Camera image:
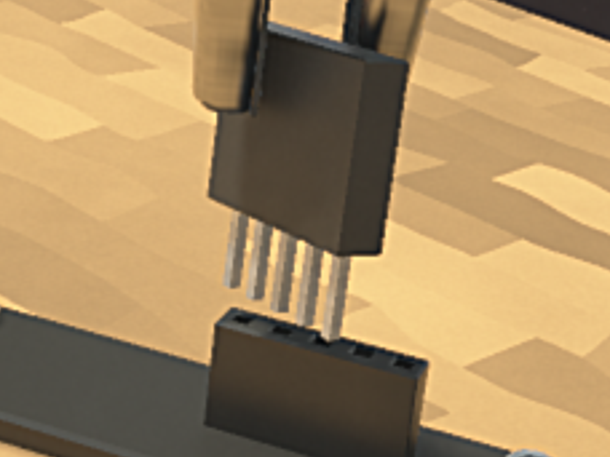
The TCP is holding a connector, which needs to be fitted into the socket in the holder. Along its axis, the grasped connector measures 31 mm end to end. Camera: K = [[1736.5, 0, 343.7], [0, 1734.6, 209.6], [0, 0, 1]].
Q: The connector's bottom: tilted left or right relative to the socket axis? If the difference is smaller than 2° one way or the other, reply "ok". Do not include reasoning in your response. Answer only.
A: ok

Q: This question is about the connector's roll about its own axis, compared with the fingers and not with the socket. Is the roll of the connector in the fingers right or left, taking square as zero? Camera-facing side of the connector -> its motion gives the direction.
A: right

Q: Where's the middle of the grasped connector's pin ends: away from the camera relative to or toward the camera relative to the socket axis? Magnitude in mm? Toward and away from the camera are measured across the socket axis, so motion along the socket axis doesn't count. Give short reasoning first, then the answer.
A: Bottom at [279, 311], socket at [321, 339]
Gap along the axis ≈ 5.0 mm
Pushed straight in, it lands at [274, 349]
Its miss has a component of 15.5 px toward the camera
Scale that way ≈ 3.96 px/mm
Offset = 15.5 / 3.96 = 3.9 mm
Answer: toward, 3.9 mm

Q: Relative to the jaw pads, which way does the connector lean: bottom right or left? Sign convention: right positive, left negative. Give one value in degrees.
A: -3

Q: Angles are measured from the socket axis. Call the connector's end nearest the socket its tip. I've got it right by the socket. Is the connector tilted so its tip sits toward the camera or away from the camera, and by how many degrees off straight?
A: Tip toward the camera, 11°

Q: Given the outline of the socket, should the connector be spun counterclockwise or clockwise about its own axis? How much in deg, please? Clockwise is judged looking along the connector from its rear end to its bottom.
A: counterclockwise, 36°

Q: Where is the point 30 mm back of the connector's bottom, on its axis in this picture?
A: [314, 52]

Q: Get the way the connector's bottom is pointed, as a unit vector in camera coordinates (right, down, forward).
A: [-0.14, 0.97, 0.20]
